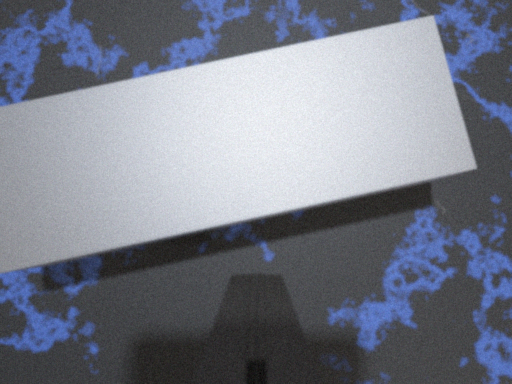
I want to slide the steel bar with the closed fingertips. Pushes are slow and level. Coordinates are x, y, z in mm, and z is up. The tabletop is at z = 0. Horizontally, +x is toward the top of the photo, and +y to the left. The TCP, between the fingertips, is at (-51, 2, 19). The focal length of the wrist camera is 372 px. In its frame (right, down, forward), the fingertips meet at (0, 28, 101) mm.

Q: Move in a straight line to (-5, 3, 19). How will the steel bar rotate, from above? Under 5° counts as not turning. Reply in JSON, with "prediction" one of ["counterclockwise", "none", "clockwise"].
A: {"prediction": "counterclockwise"}

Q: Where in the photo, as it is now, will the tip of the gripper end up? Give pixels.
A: (254, 129)

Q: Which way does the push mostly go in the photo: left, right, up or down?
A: up

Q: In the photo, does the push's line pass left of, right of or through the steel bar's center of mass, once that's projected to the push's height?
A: Right of it
